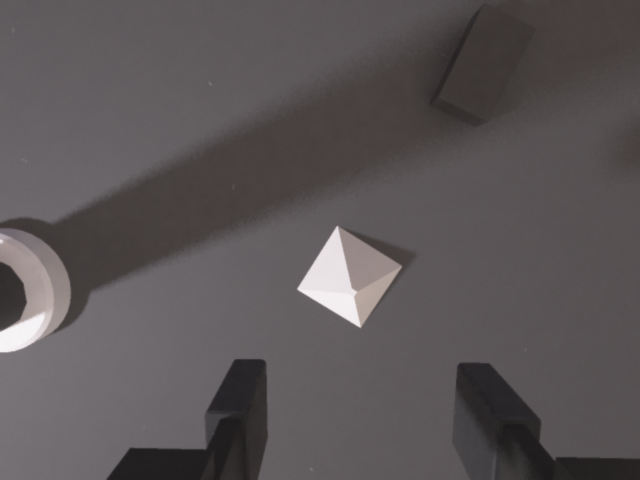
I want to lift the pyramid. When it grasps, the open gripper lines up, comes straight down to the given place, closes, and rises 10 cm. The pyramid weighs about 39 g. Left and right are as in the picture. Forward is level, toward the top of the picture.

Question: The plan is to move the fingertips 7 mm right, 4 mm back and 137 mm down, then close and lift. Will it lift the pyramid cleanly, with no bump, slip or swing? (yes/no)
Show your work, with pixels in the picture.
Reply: Open fingertips: [311, 286] and [393, 287]
Their height above the table: 26 mm
Way in: clear.
The fingers overlap it by 12 mm from their tips.
They meet a corner or a slope.
That's too steep for friction to hold.
Answer: no

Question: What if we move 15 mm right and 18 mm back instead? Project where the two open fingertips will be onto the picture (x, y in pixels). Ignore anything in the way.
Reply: [318, 456] and [501, 460]

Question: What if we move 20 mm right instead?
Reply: [335, 402] and [524, 405]

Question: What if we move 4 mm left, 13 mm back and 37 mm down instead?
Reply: [274, 375] and [410, 377]

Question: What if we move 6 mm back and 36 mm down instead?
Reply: [282, 360] and [421, 362]
